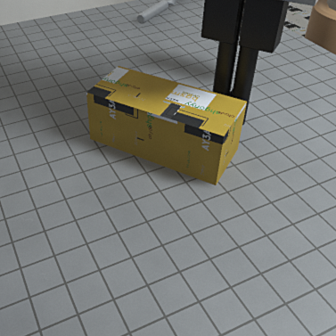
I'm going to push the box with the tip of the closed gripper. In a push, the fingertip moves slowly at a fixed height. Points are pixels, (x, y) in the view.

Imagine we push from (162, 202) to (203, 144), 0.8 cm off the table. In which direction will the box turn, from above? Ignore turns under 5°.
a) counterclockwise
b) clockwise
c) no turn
a
